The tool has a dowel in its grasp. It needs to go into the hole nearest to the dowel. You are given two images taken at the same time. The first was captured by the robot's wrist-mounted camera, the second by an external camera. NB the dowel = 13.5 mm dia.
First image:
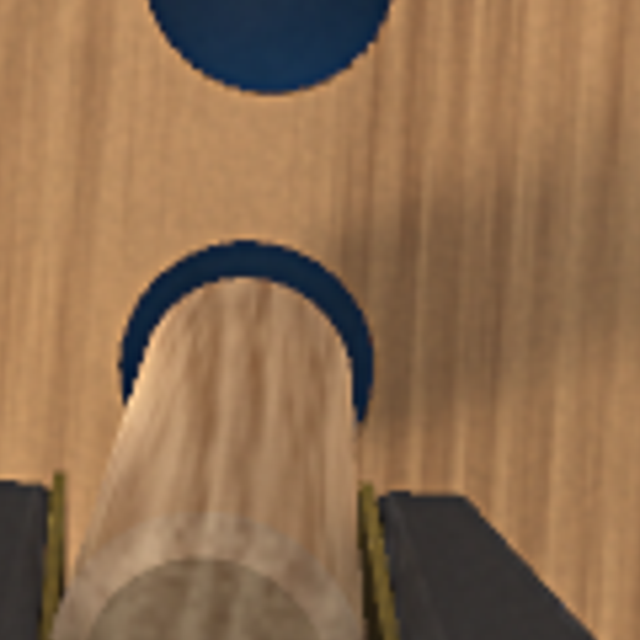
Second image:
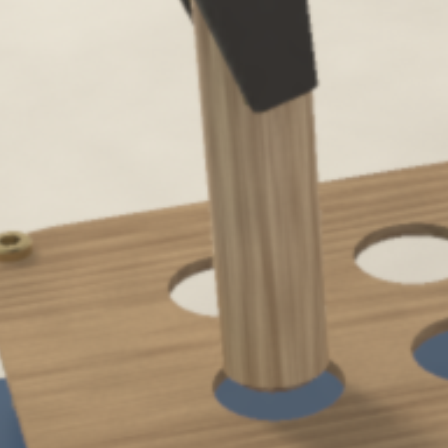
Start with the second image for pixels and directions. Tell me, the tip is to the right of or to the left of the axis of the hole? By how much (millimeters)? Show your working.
Tip at [276, 372], hole at [278, 383]
Gap along the axis ≈ 1.7 mm
Pushed straight in, it lands at [277, 383]
Its miss has a component of 1.4 px to the left
Scale that way ≈ 7.87 px/mm
Offset = 1.4 / 7.87 = 0.2 mm
Answer: left, 0.2 mm

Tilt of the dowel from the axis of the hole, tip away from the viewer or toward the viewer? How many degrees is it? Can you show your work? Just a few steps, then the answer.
Tip at [276, 372]
30 mm back along its center line: [260, 154]
If it were straight, that would be at [264, 161]
The difference has a component of 7.7 px away from the viewer
At about 3.79 px/mm, that's 7.7 / 3.79 = 2.0 mm
Its tail end leans asin(2.0 / 30) = 4° that way, so its tip points toward the viewer
Answer: toward, 4 deg

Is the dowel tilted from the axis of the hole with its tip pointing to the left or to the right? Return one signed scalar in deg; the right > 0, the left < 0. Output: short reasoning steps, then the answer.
Tip at [276, 372]
30 mm back along its center line: [260, 154]
If it were straight, that would be at [264, 161]
The difference has a component of 3.9 px to the left
At about 8.32 px/mm, that's 3.9 / 8.32 = 0.5 mm
Its tail end leans asin(0.5 / 30) = 1° that way, so its tip points to the right
Answer: 1
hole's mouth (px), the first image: [247, 370]
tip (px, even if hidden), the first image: [247, 378]
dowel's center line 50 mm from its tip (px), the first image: [212, 627]
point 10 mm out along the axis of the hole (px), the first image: [253, 406]
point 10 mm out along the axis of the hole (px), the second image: [275, 316]
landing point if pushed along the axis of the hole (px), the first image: [246, 373]

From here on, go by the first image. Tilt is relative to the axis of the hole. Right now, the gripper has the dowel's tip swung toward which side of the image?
Right
